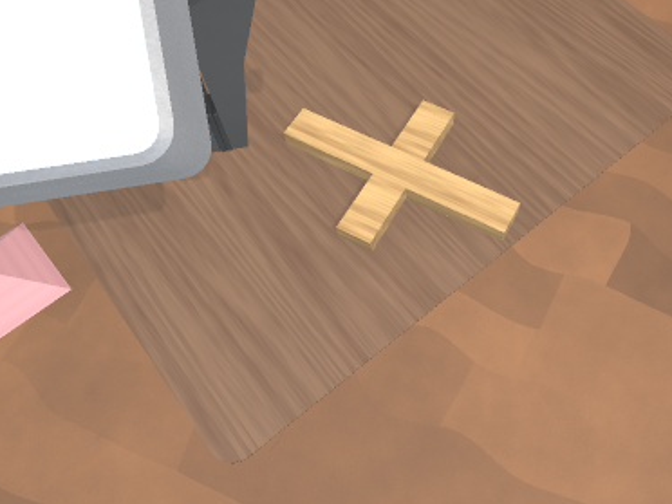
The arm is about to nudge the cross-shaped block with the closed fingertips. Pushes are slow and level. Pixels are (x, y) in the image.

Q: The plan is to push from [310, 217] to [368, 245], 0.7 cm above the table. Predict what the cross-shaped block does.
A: It slides, and turns counterclockwise by about 20° (seen from above).
